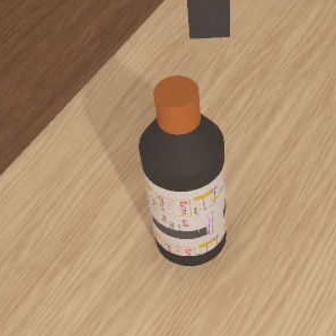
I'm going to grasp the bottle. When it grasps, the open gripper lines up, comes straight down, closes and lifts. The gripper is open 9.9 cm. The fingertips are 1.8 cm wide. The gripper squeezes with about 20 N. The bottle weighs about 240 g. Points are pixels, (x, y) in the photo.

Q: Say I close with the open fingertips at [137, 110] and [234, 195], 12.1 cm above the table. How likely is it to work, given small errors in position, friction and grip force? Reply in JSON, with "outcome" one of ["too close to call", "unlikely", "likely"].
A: {"outcome": "too close to call"}
